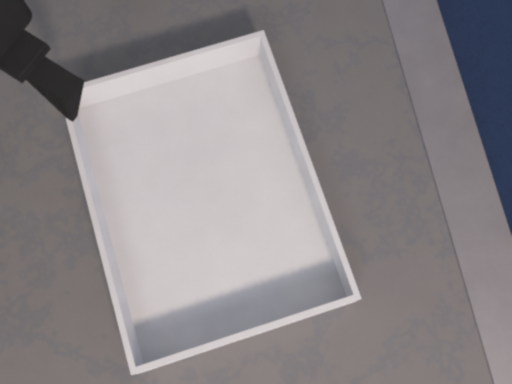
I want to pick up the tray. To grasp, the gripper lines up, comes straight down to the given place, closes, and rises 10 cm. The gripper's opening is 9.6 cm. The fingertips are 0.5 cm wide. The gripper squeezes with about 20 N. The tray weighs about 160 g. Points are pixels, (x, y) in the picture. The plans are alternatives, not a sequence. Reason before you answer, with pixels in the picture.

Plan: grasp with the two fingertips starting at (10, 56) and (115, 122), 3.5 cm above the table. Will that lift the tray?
Way in: clear.
Between the pads: nothing. They close 0.3 cm short of it.
Answer: No

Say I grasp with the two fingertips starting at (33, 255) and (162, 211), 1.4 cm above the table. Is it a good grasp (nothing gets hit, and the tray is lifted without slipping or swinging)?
Way in: clear.
The fingers overlap it by 1.8 cm from their tips.
Width at the pads: 0.3 cm
Once gripped, the pads press on it head-on.
Weight: about 160 g
Center of mass: (205, 197), 7.7 cm horizontally from the middle of where it's gripped
The pads can hold that.
Answer: Yes
